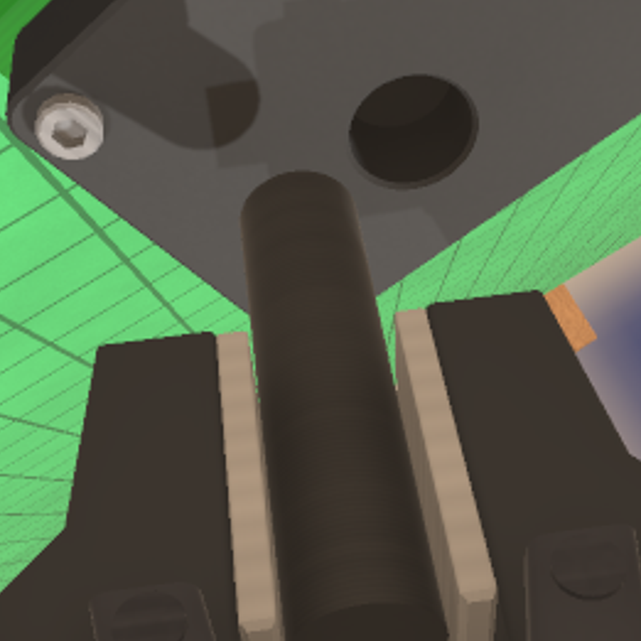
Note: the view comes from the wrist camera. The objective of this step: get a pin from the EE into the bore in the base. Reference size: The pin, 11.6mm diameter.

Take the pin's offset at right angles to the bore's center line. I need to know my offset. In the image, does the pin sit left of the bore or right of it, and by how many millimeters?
Left of it, 13 mm

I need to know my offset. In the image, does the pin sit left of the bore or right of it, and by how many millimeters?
Left of it, 13 mm

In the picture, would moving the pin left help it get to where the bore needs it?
No
